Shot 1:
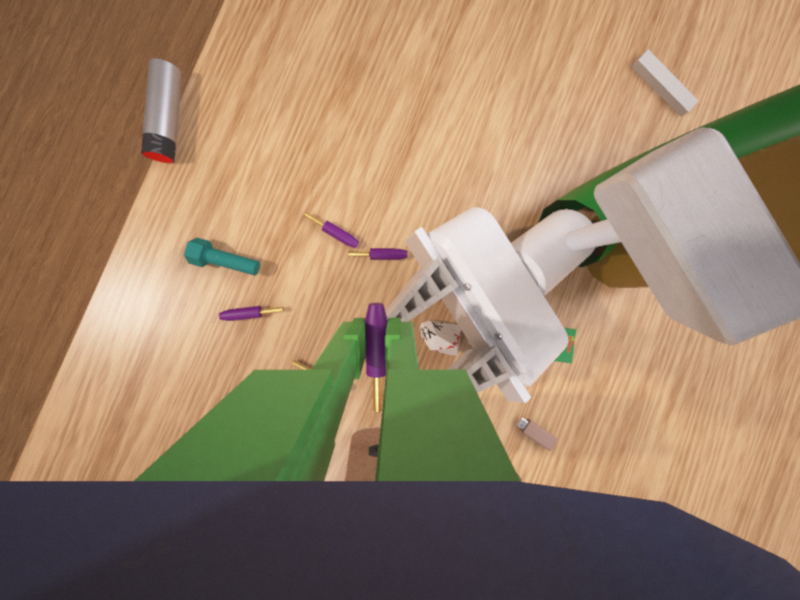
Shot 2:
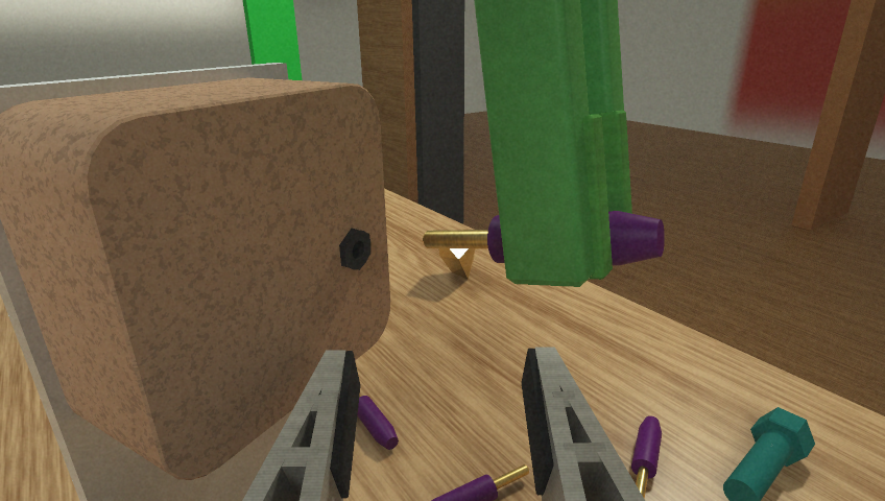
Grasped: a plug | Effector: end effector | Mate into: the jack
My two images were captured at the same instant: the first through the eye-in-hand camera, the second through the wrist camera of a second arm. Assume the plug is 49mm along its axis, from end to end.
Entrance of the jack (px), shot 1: (378, 448)
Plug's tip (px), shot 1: (377, 410)
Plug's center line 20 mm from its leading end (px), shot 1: (377, 368)
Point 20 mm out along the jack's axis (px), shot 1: (377, 405)
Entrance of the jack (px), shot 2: (358, 250)
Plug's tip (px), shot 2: (426, 239)
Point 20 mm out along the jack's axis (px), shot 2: (427, 267)
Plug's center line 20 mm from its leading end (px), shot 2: (507, 239)
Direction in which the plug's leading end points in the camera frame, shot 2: [-0.83, -0.01, 0.55]
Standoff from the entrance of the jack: 19.8 mm
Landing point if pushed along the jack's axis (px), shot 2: (356, 224)
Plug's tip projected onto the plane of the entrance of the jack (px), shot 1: (378, 455)
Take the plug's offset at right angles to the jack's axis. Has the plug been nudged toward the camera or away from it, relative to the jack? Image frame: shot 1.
Toward it
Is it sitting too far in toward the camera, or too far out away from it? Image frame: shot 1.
Too far in toward the camera
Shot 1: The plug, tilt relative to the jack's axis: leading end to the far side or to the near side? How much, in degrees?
12° to the far side
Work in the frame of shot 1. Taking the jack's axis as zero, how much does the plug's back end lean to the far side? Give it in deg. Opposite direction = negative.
-12
